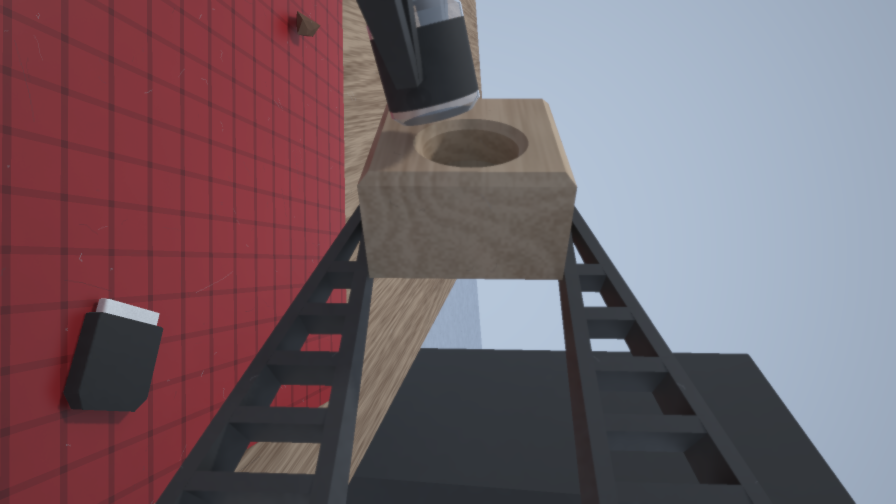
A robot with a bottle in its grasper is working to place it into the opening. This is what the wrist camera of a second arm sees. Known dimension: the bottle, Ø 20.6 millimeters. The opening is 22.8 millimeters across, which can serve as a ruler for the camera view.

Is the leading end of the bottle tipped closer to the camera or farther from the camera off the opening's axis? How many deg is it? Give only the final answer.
13 degrees closer
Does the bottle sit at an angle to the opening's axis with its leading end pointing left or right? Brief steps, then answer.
Leading end at x=437, y=115
10 mm back along its center line: x=426, y=70
If it were straight, that would be at x=436, y=70
The difference has a component of 10.1 px left
At about 4.57 px/mm, that's 10.1 / 4.57 = 2.2 mm
Its rear end leans asin(2.2 / 10) = 13° that way, so its leading end points right
=> Right
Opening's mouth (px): x=470, y=141
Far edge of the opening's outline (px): x=469, y=121
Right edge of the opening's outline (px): x=519, y=140
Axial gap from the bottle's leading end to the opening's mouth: 5.9 mm
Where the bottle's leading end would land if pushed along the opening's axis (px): x=438, y=139
